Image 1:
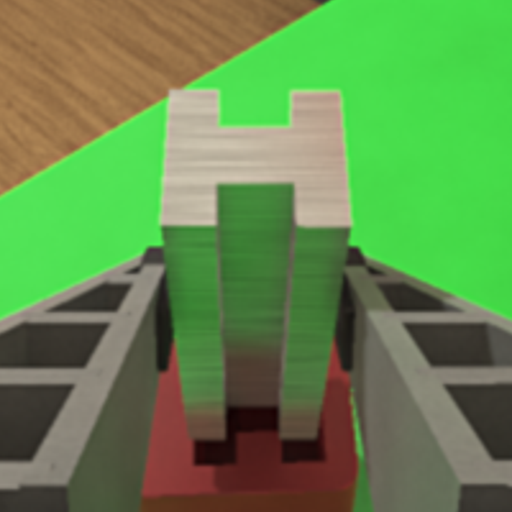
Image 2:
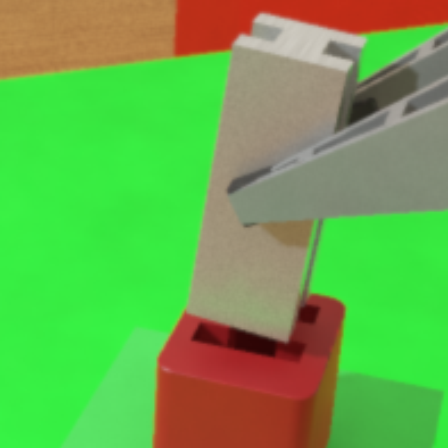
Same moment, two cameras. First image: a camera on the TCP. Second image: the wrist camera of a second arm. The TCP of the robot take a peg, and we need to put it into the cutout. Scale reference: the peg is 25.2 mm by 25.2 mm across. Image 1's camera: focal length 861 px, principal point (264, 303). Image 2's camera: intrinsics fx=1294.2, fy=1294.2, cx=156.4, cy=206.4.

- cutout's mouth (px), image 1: (258, 406)
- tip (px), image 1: (252, 382)
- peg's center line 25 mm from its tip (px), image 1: (253, 318)
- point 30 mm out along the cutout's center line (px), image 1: (253, 320)
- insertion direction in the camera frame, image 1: [0.02, 0.62, 0.79]
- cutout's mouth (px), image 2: (257, 323)
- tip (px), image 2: (249, 303)
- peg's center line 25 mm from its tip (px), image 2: (267, 213)
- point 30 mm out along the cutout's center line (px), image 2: (267, 215)
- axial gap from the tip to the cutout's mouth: 5.8 mm
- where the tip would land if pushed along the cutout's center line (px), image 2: (247, 323)
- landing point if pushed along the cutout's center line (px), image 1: (253, 397)

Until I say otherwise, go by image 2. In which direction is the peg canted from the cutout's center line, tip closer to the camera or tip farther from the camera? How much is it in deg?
1 deg closer

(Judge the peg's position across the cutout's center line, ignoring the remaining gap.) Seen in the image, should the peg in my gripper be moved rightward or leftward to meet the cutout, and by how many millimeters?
Rightward, 2.3 mm

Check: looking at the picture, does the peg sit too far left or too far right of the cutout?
Too far left

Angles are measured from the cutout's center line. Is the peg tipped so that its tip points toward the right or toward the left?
Its tip points toward the left.

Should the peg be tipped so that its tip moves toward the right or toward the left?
Its tip should move toward the right.

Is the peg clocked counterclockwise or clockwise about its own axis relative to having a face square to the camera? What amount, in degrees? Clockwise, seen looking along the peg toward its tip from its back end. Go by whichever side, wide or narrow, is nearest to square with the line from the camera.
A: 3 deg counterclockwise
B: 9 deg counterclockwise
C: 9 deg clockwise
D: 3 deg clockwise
C

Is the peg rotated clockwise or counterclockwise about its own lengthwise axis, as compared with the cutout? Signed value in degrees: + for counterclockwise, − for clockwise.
-1
